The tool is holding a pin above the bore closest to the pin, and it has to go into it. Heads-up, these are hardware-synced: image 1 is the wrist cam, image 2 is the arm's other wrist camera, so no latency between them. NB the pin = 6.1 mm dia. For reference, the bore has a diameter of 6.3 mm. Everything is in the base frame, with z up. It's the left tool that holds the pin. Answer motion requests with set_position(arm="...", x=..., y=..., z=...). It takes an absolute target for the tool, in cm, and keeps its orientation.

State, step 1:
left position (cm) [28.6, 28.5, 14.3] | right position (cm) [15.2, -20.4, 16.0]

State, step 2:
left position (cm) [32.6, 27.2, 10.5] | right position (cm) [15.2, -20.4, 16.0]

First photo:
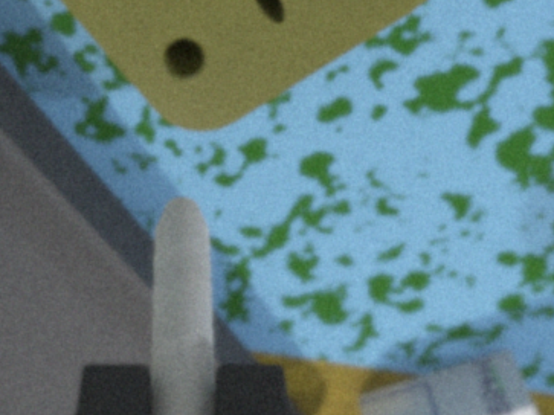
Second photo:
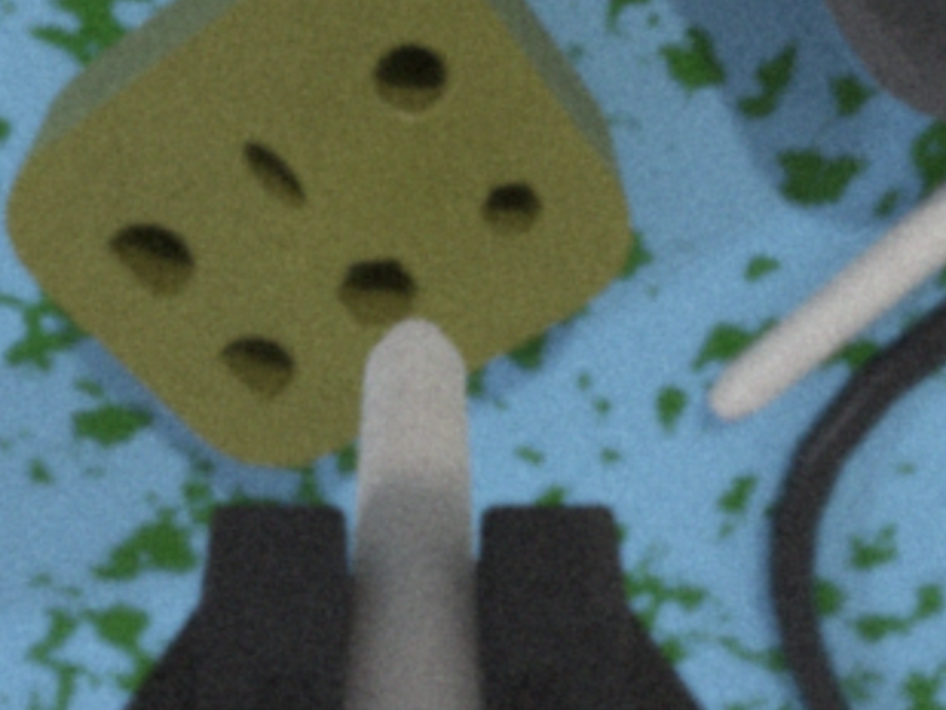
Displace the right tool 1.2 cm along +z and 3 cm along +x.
set_position(arm="right", x=18.2, y=-20.4, z=17.2)
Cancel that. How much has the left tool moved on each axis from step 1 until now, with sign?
[4.0, -1.3, -3.8]
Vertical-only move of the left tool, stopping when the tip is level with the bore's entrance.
set_position(arm="left", x=32.6, y=27.2, z=6.8)
